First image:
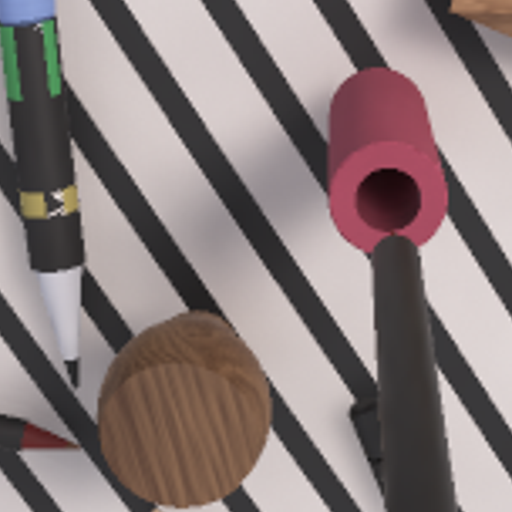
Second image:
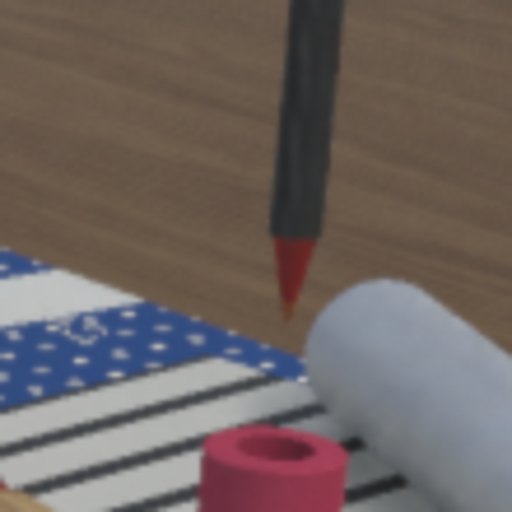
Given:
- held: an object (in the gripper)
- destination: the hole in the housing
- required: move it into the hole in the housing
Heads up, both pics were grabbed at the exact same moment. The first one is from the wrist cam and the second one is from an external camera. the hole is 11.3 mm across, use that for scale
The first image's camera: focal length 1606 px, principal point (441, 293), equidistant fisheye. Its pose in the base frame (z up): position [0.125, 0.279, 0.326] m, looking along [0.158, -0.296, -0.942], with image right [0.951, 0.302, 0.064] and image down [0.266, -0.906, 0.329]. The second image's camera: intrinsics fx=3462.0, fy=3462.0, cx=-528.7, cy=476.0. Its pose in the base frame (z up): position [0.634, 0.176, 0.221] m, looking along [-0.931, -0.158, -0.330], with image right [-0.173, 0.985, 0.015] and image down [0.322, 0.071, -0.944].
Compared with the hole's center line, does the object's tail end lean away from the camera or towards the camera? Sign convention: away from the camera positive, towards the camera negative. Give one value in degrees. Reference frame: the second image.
0
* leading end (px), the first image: (393, 233)
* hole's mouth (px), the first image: (388, 200)
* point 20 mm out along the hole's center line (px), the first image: (392, 235)
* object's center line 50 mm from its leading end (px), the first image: (404, 346)
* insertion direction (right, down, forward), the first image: [-0.06, -0.33, 0.94]
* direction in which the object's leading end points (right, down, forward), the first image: [-0.06, -0.33, 0.94]
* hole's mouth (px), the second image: (275, 448)
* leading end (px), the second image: (286, 322)
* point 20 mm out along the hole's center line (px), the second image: (288, 313)
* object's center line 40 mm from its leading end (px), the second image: (313, 41)
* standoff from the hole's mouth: 18.6 mm
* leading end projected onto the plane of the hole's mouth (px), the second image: (274, 448)
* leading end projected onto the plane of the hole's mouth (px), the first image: (389, 201)
